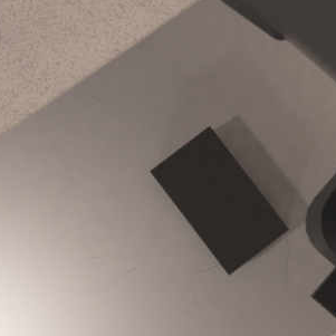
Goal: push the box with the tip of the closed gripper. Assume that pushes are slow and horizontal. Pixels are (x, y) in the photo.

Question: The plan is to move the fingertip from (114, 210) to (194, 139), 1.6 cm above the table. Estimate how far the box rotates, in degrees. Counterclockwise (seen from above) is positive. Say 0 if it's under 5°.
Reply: -38
